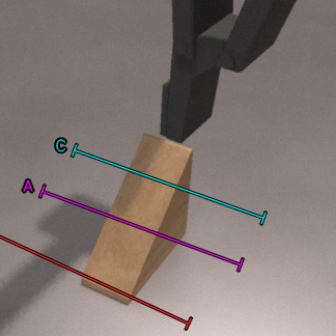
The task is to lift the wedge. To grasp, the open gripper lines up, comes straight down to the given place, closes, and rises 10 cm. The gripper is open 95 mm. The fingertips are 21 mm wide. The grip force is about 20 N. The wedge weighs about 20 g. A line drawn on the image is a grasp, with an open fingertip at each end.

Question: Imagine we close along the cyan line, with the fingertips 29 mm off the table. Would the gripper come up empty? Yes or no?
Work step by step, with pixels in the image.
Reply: Open fingertips: (74, 150) and (263, 218)
Way in: clear.
The fingers overlap it by 19 mm from their tips.
Width at the pads: 23 mm
Once gripped, the pads press on it head-on.
Weight: about 20 g
Center of mass: (145, 219), 14 mm horizontally from the middle of where it's gripped
The pads can hold that.
Answer: No
